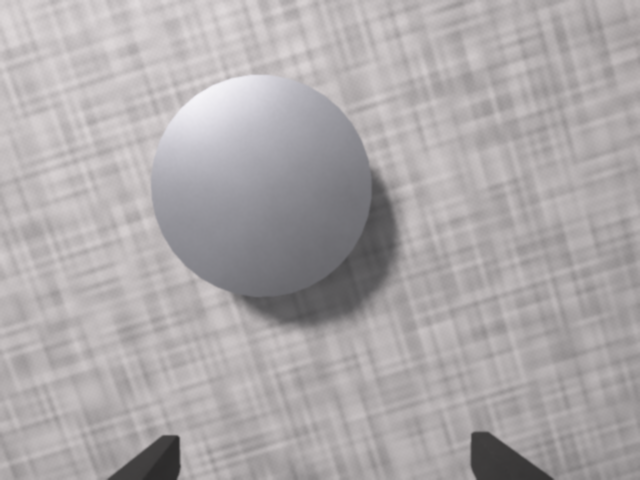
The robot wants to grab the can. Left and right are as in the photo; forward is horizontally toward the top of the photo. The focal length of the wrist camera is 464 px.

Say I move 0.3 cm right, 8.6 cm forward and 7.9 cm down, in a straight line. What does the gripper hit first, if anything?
The can

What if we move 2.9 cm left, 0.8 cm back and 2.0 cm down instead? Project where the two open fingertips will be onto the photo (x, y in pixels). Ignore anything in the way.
(115, 444) and (371, 441)

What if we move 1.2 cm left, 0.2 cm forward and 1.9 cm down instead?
(161, 417) and (418, 415)

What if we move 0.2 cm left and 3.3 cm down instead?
(200, 406) and (437, 404)

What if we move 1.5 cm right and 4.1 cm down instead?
(246, 397) and (473, 394)

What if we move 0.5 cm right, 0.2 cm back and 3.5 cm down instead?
(220, 407) and (454, 405)

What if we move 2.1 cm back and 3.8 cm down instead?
(209, 453) and (437, 450)
